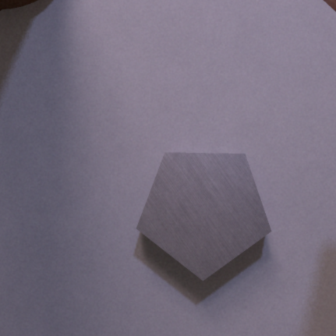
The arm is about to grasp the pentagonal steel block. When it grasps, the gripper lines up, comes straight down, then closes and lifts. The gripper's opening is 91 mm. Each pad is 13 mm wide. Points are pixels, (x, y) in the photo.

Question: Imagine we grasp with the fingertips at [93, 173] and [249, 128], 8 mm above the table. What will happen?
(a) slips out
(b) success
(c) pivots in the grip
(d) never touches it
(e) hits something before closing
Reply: a
